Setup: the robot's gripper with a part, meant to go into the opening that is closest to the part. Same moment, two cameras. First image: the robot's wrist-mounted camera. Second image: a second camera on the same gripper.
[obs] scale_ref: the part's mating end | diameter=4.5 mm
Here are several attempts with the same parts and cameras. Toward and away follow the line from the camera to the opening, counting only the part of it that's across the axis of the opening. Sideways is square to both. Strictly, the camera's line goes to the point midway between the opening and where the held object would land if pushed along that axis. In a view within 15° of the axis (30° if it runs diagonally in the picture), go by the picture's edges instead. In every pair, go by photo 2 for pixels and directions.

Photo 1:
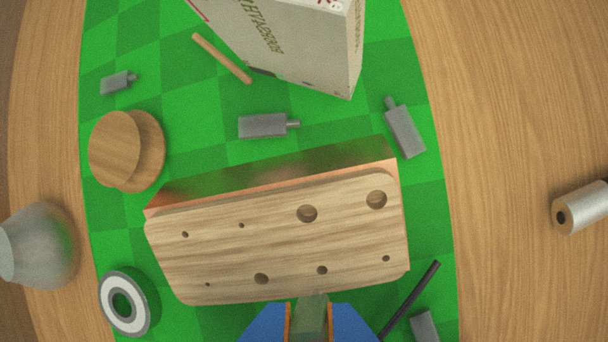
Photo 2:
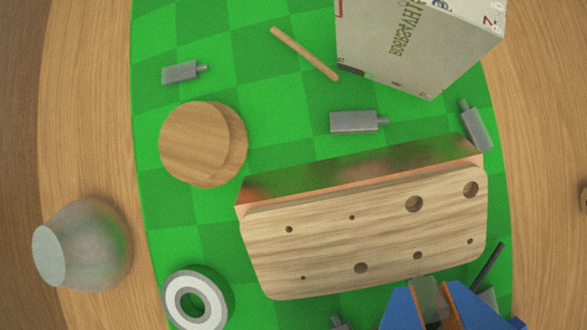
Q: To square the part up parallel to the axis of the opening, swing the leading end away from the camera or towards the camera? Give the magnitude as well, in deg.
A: towards, 9.2°
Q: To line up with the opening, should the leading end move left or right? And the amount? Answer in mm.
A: right, 4.0 mm
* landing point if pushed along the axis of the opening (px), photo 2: (412, 262)
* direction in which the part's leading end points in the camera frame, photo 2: [0.15, -0.17, 0.97]

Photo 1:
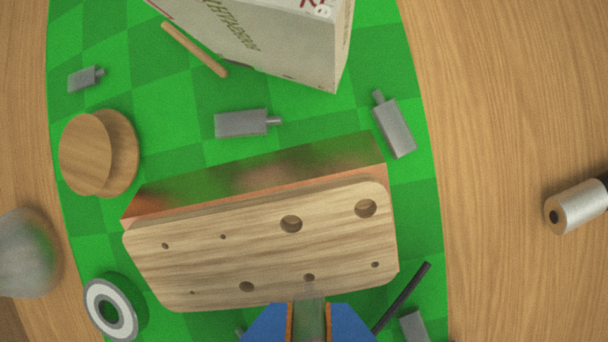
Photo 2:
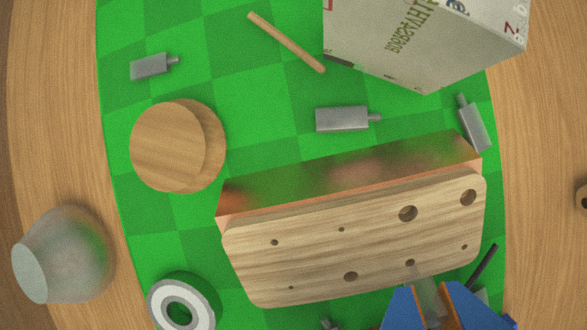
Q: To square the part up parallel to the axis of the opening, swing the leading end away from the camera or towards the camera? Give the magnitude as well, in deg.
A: 0.0°
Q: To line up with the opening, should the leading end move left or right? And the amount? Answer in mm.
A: 0.0 mm
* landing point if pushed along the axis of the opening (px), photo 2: (410, 262)
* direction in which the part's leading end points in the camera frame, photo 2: [0.02, -0.40, 0.91]

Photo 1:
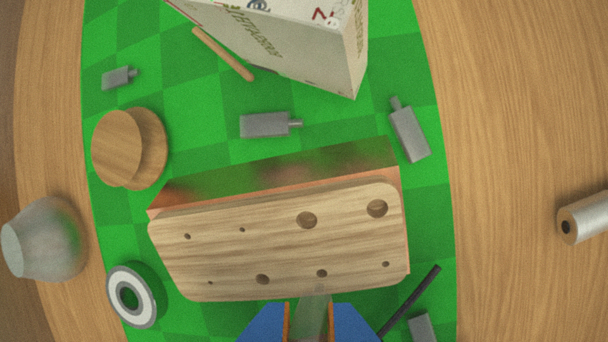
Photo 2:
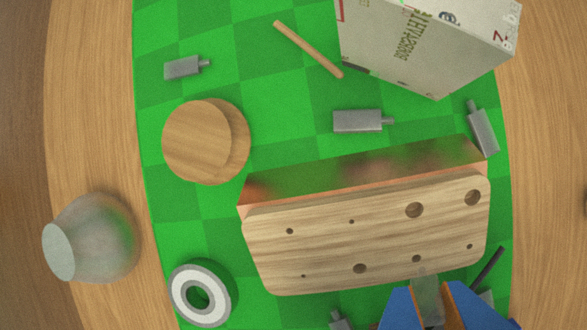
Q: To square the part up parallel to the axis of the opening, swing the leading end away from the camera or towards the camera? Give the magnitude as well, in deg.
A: towards, 4.3°
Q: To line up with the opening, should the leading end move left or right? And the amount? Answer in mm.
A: left, 0.7 mm
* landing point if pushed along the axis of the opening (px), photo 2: (416, 255)
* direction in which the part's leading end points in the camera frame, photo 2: [0.22, -0.35, 0.91]
